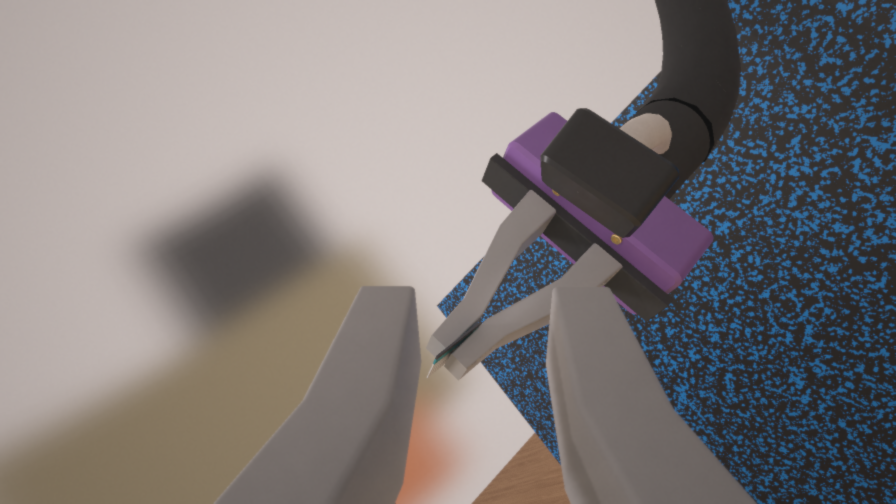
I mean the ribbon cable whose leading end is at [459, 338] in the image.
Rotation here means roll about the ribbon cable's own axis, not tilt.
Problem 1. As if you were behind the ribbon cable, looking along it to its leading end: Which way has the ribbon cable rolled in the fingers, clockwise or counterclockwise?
counterclockwise

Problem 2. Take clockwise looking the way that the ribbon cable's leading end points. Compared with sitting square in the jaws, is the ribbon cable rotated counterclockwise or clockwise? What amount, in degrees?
counterclockwise, 6°

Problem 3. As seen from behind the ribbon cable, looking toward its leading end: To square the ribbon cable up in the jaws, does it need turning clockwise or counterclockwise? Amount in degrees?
clockwise, 6°

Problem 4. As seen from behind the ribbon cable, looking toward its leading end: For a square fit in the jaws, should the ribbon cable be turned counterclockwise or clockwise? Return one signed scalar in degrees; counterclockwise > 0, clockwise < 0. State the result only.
-6
